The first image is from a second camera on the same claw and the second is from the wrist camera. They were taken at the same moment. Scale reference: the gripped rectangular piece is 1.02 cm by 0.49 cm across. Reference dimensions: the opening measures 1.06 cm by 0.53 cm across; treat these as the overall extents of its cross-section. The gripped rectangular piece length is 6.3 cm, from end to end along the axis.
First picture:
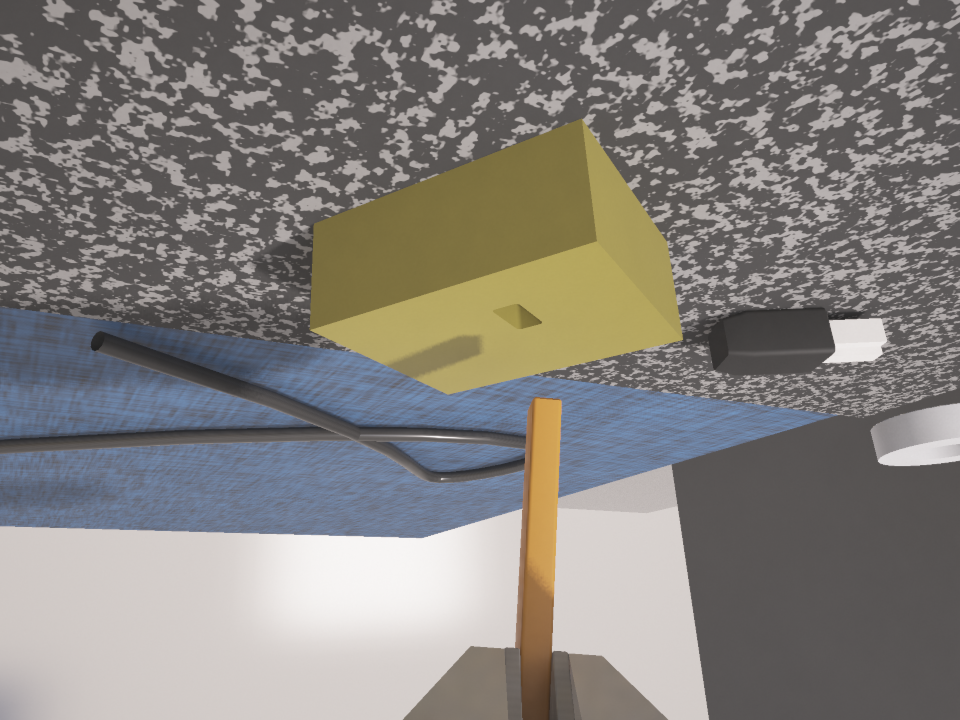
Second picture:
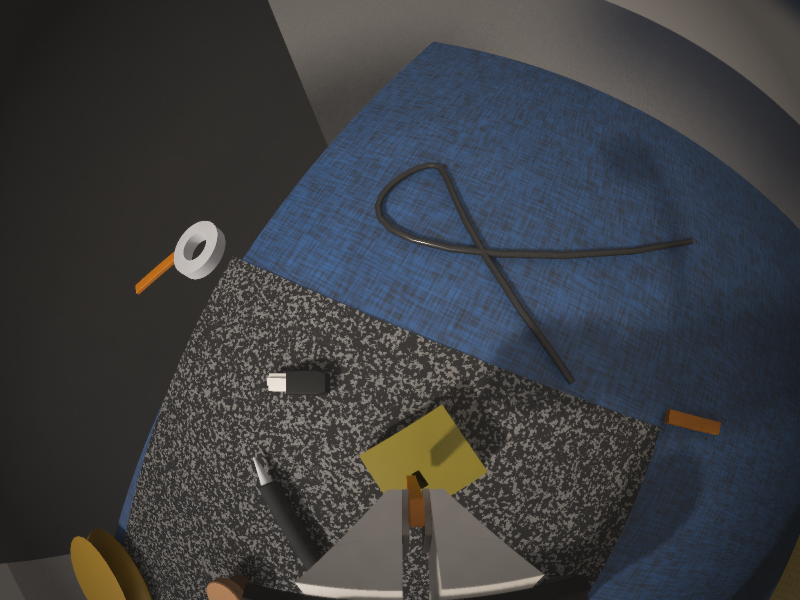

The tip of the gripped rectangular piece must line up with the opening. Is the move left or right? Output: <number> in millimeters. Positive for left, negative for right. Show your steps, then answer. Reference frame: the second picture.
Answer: Leading end at [410, 484], opening at [419, 479]
Gap along the axis ≈ 16.4 mm
Pushed straight in, it lands at [413, 478]
Its miss has a component of 6.3 px left
Scale that way ≈ 1.8 px/mm
Offset = 6.3 / 1.8 = 3.5 mm
Answer: -3.5

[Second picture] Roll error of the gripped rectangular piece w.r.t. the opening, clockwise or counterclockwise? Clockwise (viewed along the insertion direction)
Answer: Clockwise

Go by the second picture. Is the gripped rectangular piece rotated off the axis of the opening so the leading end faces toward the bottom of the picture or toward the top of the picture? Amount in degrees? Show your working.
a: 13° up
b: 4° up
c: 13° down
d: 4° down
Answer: Leading end at [410, 484]
50 mm back along its center line: [415, 505]
If it were straight, that would be at [399, 514]
The difference has a component of 8.8 px toward the top of the picture
At about 2.47 px/mm, that's 8.8 / 2.47 = 3.6 mm
Its tail end leans asin(3.6 / 50) = 4° that way, so its leading end points toward the bottom of the picture
Answer: d

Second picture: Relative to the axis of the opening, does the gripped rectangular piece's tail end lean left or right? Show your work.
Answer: Leading end at [410, 484]
50 mm back along its center line: [415, 505]
If it were straight, that would be at [399, 514]
The difference has a component of 16.2 px right
At about 2.76 px/mm, that's 16.2 / 2.76 = 5.9 mm
Its tail end leans asin(5.9 / 50) = 7° that way, so its leading end points left
Answer: Right
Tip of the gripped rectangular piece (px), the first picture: [544, 404]
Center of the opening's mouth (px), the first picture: [518, 317]
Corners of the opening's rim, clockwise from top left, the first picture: [491, 310], [517, 303], [543, 323], [518, 329]
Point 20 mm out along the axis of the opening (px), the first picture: [526, 423]
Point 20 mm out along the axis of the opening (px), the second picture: [417, 487]
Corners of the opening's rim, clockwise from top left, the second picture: [410, 474], [418, 469], [428, 484], [420, 489]
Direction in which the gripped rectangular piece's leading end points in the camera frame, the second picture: [0.00, 0.40, 0.92]
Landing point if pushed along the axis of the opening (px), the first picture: [536, 318]
